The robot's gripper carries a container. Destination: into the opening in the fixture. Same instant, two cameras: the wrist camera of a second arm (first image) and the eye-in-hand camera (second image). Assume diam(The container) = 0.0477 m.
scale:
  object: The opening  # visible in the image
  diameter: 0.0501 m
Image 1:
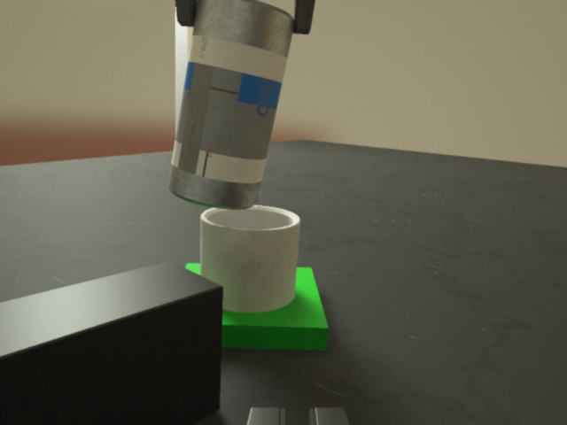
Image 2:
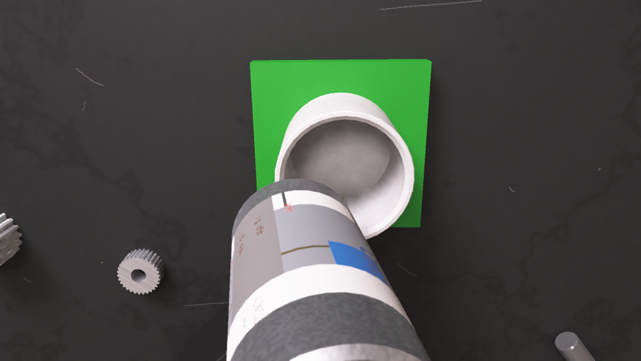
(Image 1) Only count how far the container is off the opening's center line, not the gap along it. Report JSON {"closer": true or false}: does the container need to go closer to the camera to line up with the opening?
{"closer": false}
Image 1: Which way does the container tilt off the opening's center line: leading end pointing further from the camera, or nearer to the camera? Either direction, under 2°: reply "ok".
ok
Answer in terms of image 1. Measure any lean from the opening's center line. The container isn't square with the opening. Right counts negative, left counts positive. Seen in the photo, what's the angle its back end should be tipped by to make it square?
9°
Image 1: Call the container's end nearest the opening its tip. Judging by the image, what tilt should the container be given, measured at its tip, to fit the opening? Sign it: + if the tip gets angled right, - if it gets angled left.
9°
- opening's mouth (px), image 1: [250, 216]
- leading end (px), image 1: [212, 196]
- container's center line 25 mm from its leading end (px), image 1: [221, 151]
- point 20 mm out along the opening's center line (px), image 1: [252, 182]
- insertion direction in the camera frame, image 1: [-0.06, 0.97, 0.23]
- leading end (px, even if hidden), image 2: [293, 233]
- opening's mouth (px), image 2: [344, 180]
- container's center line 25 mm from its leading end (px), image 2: [301, 266]
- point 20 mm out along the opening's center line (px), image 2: [347, 198]
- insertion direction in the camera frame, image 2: [0.00, -0.33, 0.94]
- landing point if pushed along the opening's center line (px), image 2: [295, 218]
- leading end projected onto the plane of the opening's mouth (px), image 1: [212, 222]
